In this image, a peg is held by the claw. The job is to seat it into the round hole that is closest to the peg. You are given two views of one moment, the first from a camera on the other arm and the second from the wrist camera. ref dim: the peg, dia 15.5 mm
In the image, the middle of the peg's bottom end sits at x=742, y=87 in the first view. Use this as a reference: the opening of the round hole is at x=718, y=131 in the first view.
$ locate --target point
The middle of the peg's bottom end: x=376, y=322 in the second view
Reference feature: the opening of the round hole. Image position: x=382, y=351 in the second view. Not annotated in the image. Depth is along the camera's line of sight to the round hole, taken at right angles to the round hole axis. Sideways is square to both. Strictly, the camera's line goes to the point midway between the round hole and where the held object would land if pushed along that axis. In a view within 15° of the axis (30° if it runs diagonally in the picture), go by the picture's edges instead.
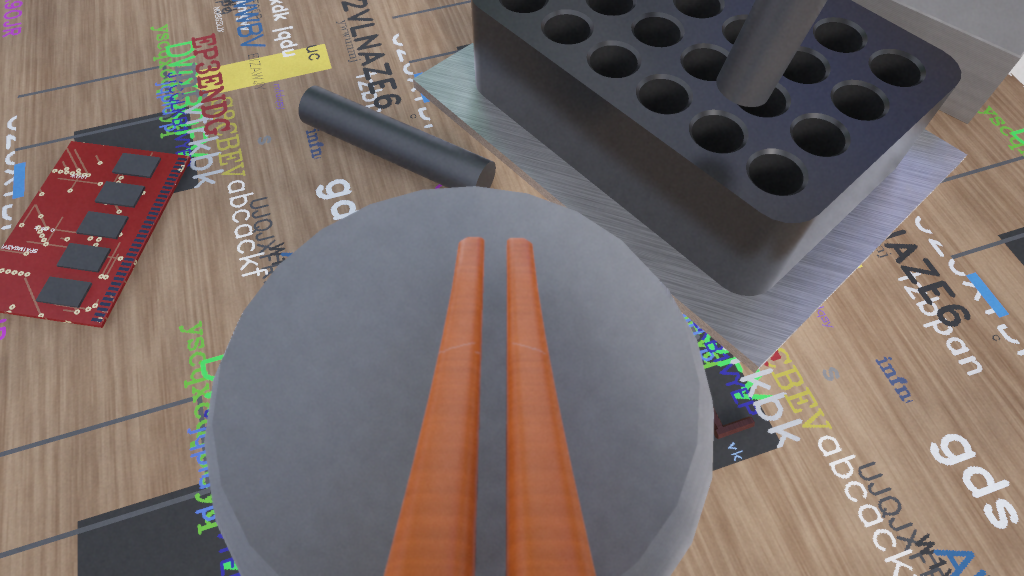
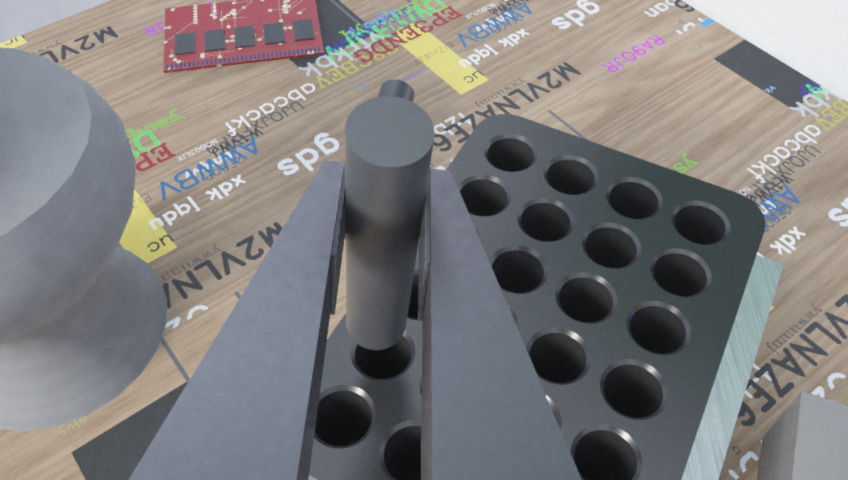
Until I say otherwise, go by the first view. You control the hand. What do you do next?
Tilt the peg's back end 7° left and 5° toward the camera, pivoting on its tip. Shift the peg 2 mm left and 1 mm away from the camera. Then push it straight in.
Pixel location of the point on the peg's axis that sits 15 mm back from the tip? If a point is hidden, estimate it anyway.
x=767, y=43
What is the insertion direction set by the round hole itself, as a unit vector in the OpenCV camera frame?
[0.00, 0.51, 0.86]
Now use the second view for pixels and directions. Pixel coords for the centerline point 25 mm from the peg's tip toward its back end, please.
x=379, y=276
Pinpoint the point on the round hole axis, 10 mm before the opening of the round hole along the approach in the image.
x=381, y=333
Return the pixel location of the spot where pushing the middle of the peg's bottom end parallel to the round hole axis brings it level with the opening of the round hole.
x=379, y=357
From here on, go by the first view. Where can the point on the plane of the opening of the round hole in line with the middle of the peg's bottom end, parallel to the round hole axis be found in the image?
x=724, y=134
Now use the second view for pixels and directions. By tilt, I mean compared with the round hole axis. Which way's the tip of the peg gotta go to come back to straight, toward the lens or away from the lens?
Toward
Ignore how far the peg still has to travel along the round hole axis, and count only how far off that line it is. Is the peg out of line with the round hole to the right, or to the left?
left
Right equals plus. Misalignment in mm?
-1 mm
